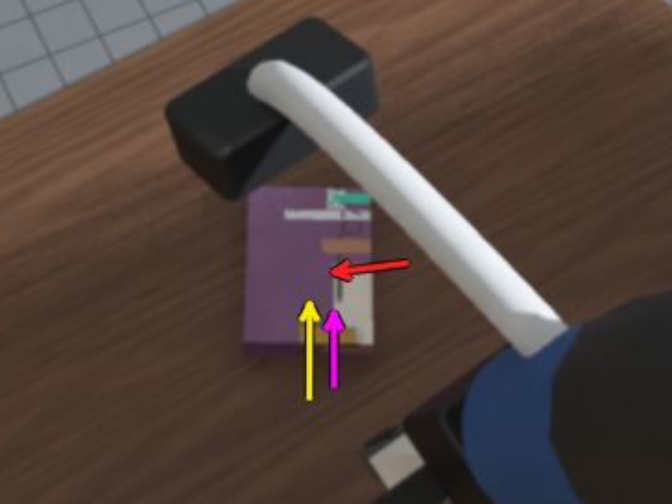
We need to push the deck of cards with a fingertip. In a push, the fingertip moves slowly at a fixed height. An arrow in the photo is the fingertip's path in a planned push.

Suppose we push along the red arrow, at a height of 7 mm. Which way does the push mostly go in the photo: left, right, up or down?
left

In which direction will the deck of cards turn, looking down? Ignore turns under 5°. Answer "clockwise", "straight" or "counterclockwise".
straight
